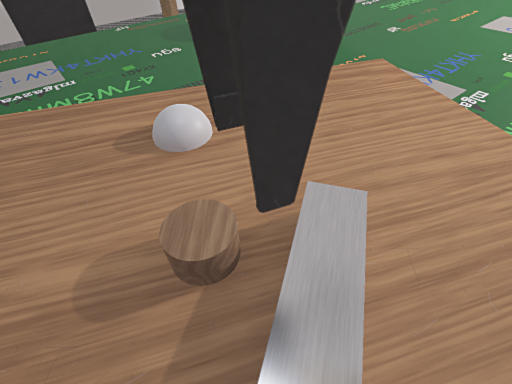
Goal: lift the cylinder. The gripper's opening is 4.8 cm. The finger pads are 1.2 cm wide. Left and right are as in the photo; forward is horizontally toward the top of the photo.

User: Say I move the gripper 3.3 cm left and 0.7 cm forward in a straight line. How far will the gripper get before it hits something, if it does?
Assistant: All the way
